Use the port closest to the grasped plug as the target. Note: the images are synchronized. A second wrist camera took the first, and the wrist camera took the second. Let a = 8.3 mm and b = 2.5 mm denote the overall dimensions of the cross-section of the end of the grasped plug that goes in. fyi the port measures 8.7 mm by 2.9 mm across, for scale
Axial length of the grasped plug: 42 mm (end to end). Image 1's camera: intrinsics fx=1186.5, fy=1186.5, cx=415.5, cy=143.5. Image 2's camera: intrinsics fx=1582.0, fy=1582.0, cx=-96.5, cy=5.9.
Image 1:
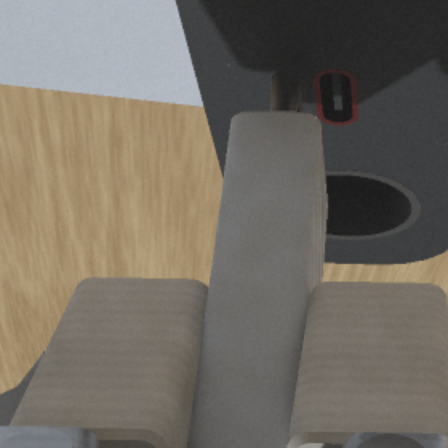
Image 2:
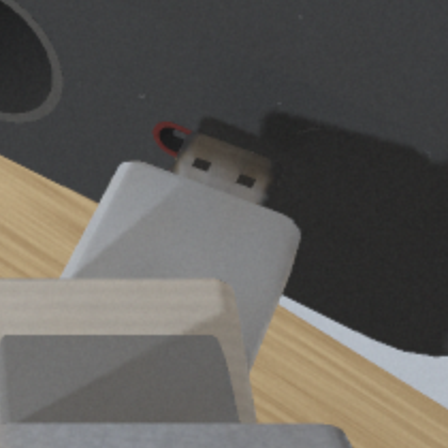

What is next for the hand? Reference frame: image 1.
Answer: Tilt the grasped plug's rear end 7° farther from the camera, pivoting on its tip. Shift the grasped plug 4.4 mm right and 2.6 mm farther from the camera. Then push it straight in.
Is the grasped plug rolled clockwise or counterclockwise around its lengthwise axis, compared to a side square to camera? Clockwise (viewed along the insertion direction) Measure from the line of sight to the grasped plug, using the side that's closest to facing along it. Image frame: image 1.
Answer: Counterclockwise
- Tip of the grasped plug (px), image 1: (288,98)
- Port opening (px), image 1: (336,97)
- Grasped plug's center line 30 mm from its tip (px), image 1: (257,404)
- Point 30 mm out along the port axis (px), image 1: (314,408)
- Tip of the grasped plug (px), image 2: (234,154)
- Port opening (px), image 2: (205,154)
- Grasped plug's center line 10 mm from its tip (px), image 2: (193,243)
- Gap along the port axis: 2.1 mm
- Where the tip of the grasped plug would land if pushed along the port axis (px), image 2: (245,137)
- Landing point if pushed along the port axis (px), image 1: (290,78)
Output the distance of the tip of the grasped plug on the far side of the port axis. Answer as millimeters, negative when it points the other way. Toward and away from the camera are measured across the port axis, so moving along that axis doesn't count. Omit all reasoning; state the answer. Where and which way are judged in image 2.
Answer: -4.7
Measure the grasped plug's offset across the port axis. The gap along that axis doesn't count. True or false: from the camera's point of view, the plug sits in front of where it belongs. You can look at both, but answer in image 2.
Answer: True
